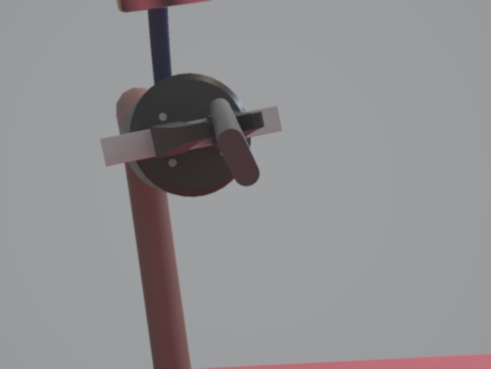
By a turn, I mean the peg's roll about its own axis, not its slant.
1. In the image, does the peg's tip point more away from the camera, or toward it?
Toward

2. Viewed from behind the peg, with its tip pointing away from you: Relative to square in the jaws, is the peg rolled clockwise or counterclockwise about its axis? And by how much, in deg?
Clockwise, 18 deg
